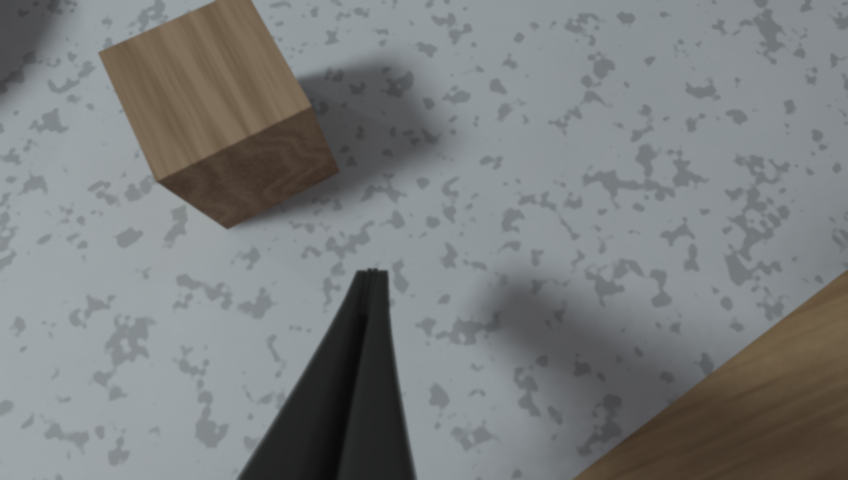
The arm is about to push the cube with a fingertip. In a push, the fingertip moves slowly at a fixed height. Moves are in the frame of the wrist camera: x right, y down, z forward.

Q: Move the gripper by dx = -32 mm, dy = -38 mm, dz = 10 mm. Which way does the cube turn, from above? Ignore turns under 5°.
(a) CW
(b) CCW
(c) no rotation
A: c

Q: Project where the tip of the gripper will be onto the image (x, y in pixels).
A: (244, 133)

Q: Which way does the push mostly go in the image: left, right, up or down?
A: up

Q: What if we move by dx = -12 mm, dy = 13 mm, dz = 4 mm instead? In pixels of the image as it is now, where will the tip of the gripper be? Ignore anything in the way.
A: (322, 356)

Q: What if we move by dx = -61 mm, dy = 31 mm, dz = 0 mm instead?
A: (92, 443)
